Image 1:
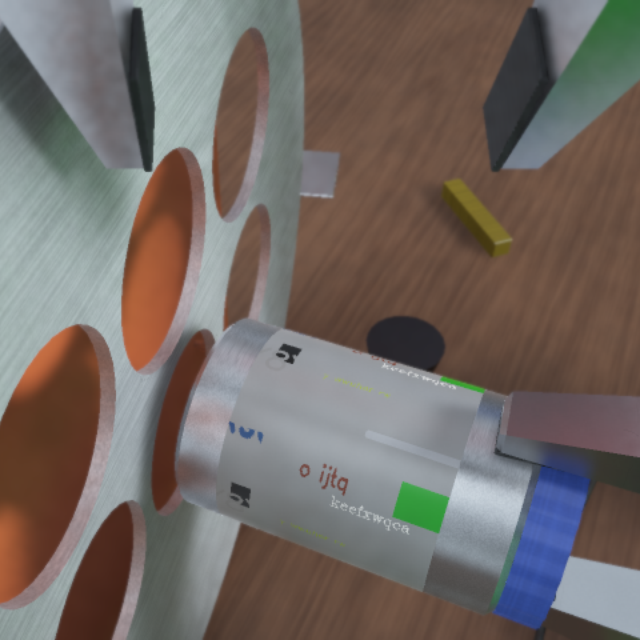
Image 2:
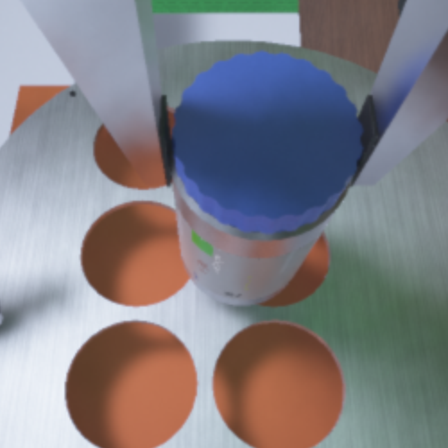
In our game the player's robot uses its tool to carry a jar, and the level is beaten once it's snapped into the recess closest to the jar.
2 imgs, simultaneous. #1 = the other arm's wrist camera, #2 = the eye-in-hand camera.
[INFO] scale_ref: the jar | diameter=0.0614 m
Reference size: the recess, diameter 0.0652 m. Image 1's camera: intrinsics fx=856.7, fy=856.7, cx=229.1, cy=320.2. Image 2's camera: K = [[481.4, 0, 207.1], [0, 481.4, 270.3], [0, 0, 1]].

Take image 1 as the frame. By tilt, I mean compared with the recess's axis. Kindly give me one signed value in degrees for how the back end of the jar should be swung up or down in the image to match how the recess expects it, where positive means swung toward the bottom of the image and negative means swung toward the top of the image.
-6°

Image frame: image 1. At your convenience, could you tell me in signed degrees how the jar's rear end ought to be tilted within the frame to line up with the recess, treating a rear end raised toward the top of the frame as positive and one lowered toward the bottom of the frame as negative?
+6°

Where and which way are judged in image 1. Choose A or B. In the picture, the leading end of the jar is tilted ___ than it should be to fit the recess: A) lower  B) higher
B

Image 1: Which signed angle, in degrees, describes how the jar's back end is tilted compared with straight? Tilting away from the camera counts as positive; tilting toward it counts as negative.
-4°

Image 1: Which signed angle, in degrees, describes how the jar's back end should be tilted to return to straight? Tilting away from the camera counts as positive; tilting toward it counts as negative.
+4°

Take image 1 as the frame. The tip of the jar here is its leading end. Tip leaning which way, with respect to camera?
Away from the camera.

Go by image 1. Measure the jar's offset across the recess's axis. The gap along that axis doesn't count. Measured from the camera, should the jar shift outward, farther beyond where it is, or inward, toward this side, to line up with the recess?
Outward

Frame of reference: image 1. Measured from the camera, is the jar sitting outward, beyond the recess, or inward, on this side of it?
Inward

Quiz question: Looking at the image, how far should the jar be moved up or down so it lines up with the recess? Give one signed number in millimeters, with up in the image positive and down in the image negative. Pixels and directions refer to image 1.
-6.5 mm

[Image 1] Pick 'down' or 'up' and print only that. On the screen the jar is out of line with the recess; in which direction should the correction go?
down
